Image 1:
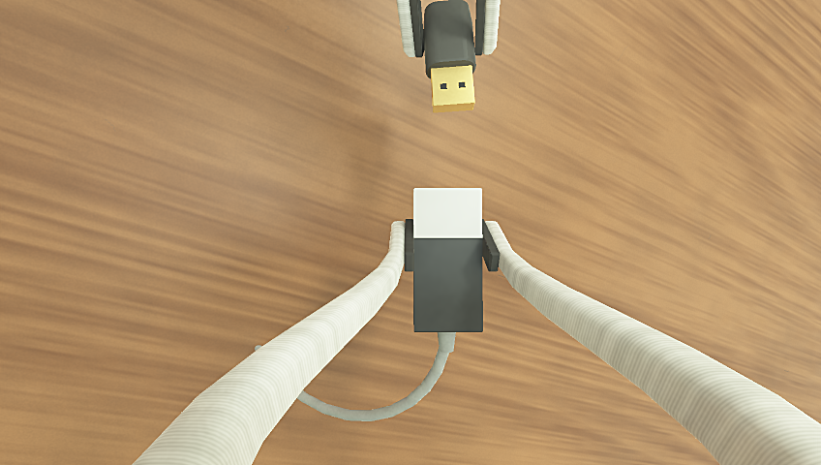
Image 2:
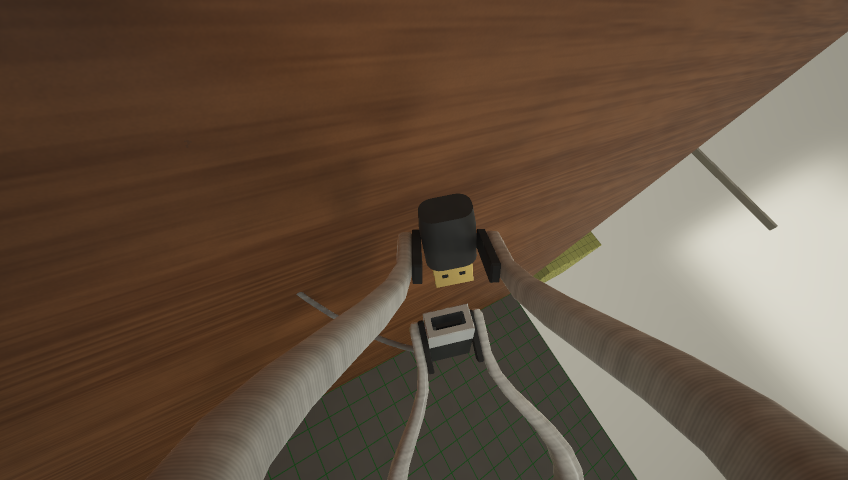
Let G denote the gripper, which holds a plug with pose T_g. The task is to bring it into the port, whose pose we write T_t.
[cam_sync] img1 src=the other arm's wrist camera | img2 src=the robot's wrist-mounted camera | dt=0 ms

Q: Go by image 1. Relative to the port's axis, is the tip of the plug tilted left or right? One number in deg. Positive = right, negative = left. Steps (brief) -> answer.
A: Tip at [453, 107]
30 mm back along its center line: [446, 19]
If it were straight, that would be at [453, 7]
The difference has a component of 6.2 px left
At about 3.35 px/mm, that's 6.2 / 3.35 = 1.9 mm
Its back end leans asin(1.9 / 30) = 4° that way, so its tip points right
=> 4

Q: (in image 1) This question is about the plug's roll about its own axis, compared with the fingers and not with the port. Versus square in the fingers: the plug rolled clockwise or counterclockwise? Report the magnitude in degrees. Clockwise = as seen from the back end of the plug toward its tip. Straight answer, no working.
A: 7 degrees counterclockwise

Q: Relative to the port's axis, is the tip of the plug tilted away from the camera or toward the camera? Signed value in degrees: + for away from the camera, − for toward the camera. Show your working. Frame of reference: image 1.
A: Tip at [453, 107]
30 mm back along its center line: [446, 19]
If it were straight, that would be at [453, 7]
The difference has a component of 10.0 px away from the camera
At about 2.2 px/mm, that's 10.0 / 2.2 = 4.5 mm
Its back end leans asin(4.5 / 30) = 9° that way, so its tip points toward the camera
=> -9

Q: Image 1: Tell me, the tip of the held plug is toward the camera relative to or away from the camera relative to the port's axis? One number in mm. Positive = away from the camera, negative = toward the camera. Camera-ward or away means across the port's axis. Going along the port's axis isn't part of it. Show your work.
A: Image 1: tip at [453, 107], port at [445, 190]
Image 2: tip at [453, 278], port at [448, 320]
Let g be the gap along the axis, d the offset away from image 1's camera, and s the offset to the right in image 1
s ≈ 2.2 mm
In image 1 it looks 23.9 mm out along the axis: 0.99 g - 0.15 d = 23.9
In image 2 it looks 13.1 mm out along the axis: 0.31 g + 0.94 d + 0.15 s = 13.1
Solving: g = 25.0 mm, d = 5.4 mm
=> 5.4
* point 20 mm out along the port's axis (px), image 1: [445, 118]
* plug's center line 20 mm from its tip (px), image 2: [448, 239]
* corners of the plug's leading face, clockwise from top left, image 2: [433, 276], [470, 269], [473, 280], [436, 288]
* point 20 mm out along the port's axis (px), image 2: [448, 301]
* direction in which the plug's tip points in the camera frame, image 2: [0.13, 0.63, 0.77]
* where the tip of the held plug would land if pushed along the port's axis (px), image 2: [452, 306]
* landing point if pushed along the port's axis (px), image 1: [453, 193]
